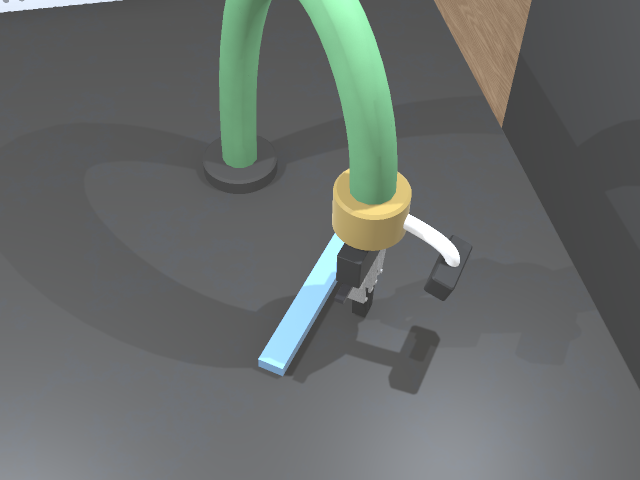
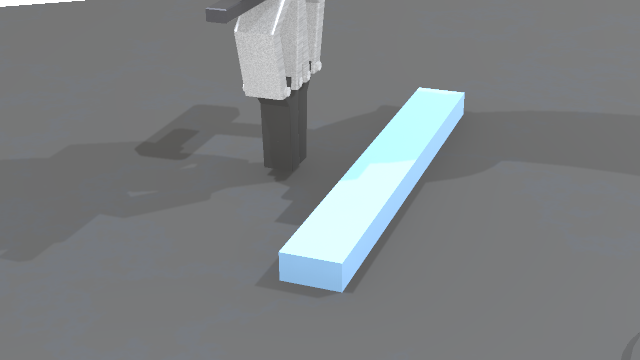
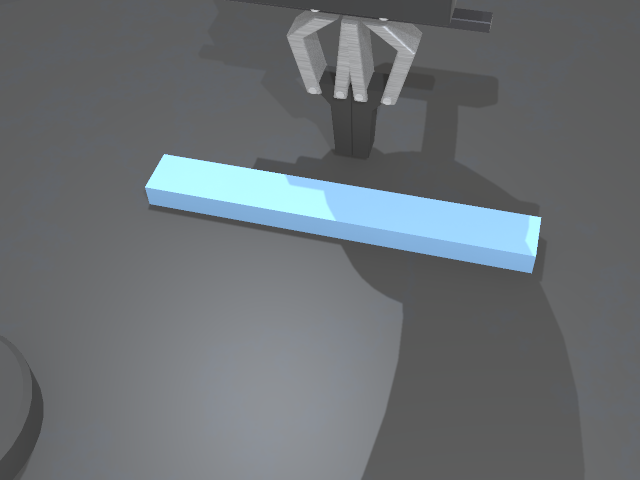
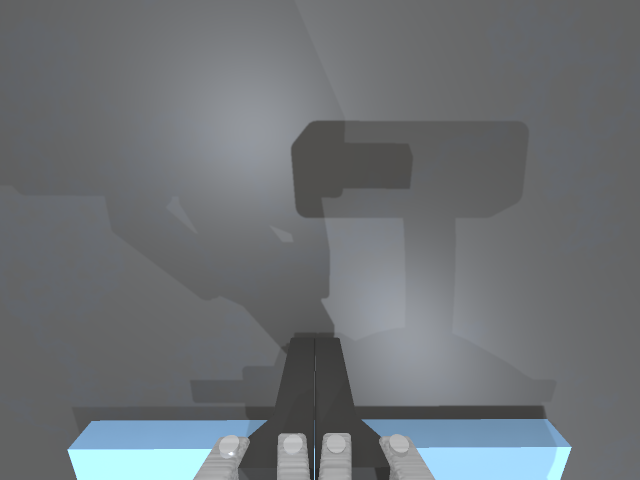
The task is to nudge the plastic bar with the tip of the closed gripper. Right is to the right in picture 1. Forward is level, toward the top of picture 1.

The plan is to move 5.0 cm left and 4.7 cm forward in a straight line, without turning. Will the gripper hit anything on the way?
Yes
